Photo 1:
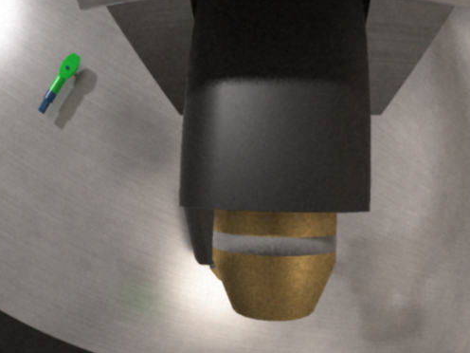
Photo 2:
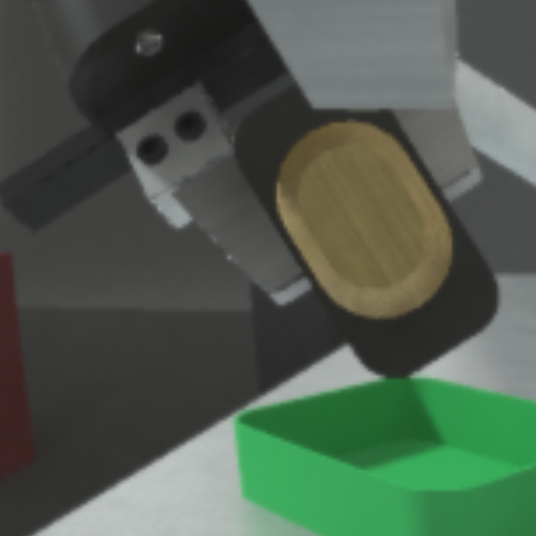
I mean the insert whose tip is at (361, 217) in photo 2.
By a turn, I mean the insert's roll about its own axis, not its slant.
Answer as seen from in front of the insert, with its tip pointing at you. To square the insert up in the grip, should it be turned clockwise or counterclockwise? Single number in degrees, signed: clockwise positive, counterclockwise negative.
0
